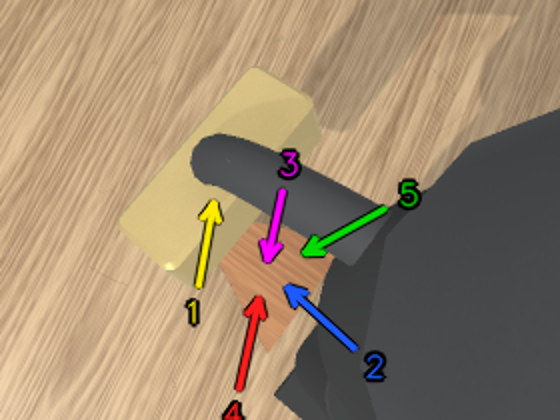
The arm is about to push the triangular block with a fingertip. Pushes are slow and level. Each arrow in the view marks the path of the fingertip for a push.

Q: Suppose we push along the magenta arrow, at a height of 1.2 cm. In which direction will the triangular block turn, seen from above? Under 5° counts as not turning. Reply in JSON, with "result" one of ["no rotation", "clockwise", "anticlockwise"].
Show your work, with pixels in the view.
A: The push goes from [282, 191] to [267, 259].
In the view, it goes mostly down.
The center of mass is at [265, 267].
The push's line passes through the center of mass.
Pushing down, through the center of mass, slides it with almost no turn.
Answer: {"result": "no rotation"}
